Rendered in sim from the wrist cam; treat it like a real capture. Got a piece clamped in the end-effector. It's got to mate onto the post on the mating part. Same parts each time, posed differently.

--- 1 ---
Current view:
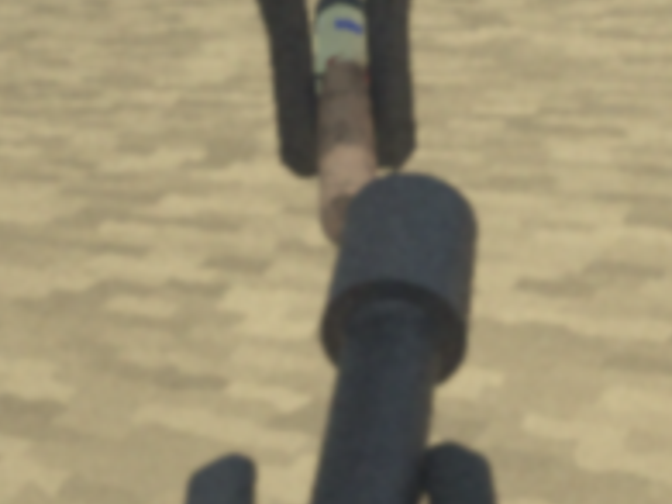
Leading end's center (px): (412, 224)
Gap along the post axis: 2 mm

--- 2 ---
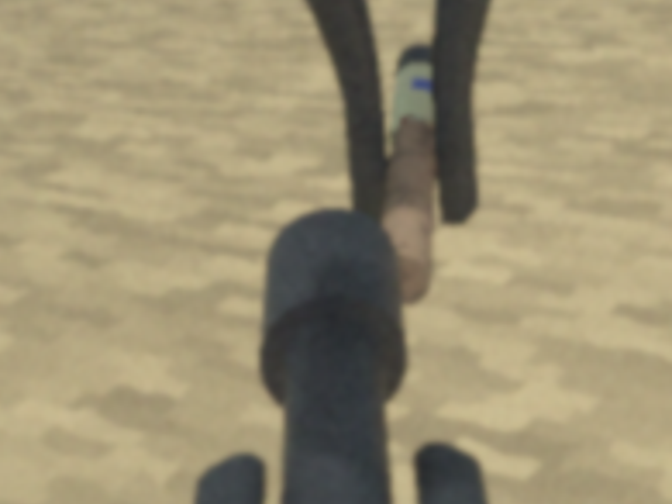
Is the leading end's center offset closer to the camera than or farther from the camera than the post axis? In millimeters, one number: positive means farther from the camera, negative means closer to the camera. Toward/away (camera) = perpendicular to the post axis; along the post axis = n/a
-8
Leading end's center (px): (331, 265)
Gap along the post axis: 12 mm

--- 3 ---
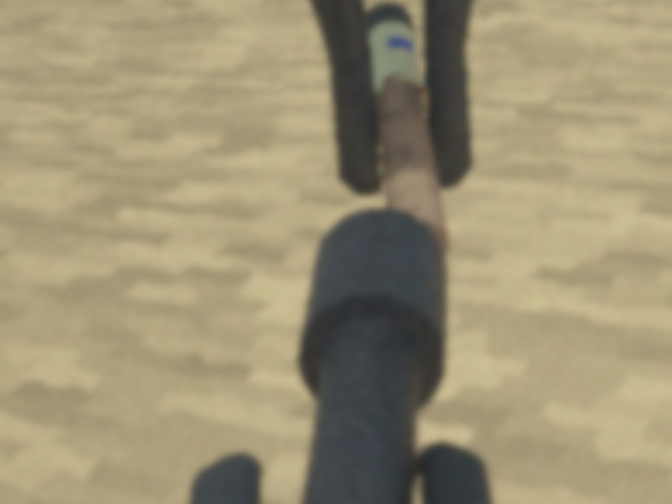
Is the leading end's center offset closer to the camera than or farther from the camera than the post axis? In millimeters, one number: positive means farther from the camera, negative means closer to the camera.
-1
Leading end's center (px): (380, 265)
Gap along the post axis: 4 mm

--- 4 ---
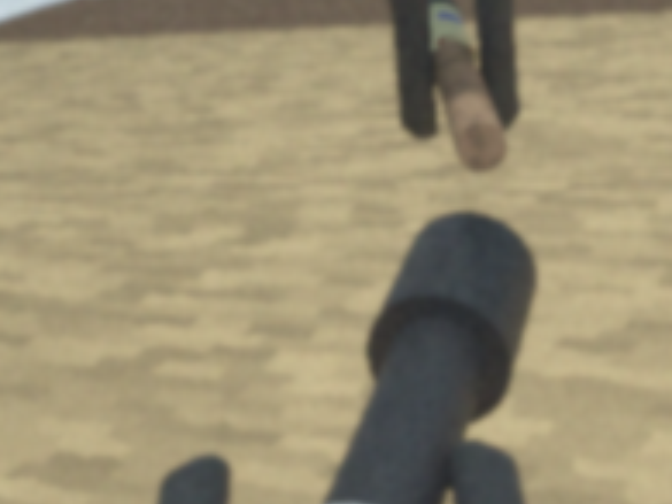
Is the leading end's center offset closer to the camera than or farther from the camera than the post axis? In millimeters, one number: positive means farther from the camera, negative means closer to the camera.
3
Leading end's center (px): (472, 269)
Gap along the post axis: 24 mm

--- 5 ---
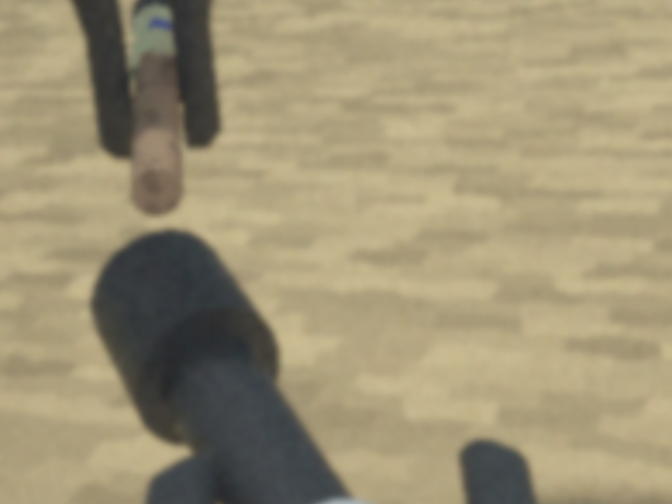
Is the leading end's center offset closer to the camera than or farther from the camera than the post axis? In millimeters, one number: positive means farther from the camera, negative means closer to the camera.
-3
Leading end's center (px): (157, 291)
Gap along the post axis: 27 mm

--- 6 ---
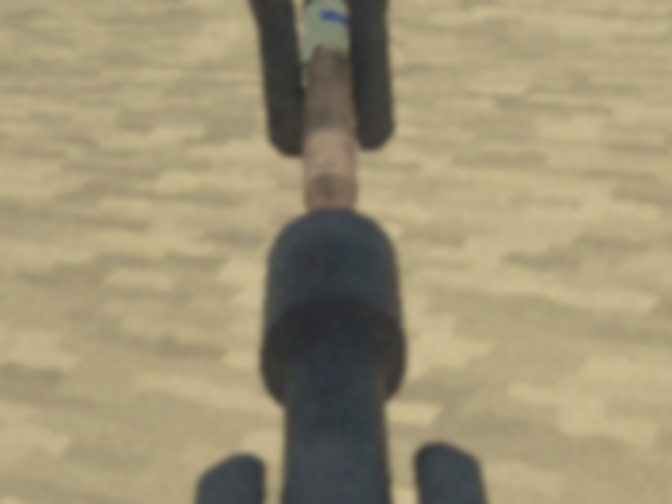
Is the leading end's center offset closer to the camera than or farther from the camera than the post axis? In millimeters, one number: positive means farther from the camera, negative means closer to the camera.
0
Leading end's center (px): (331, 265)
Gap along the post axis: 14 mm

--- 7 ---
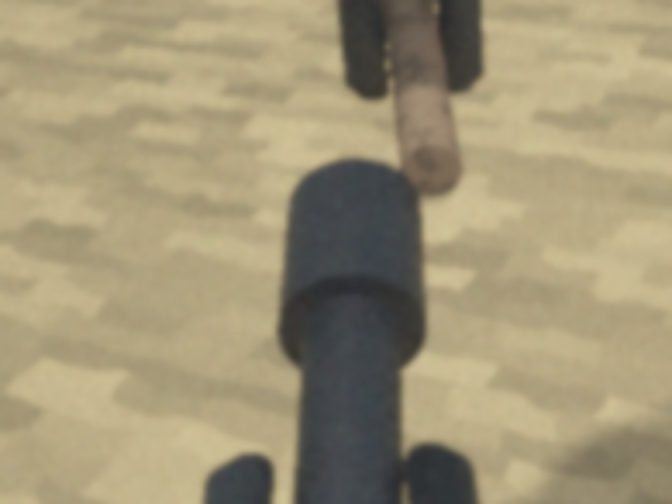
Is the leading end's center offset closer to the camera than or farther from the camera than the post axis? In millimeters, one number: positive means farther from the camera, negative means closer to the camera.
3
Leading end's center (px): (355, 209)
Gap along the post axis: 1 mm

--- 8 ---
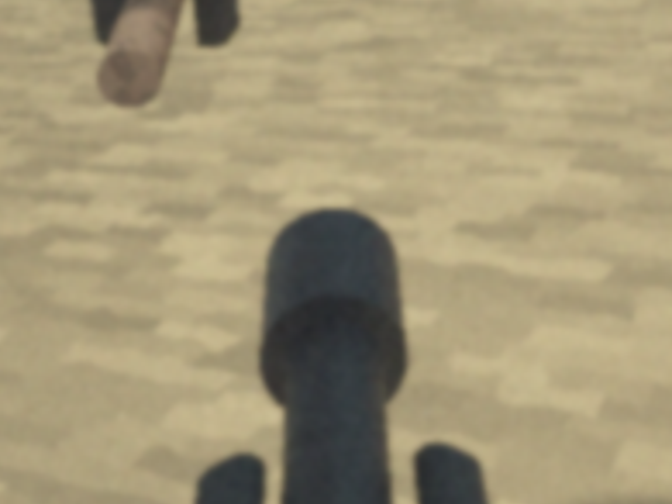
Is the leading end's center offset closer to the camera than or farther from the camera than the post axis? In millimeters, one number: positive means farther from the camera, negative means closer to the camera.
18
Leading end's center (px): (331, 265)
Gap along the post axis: 0 mm
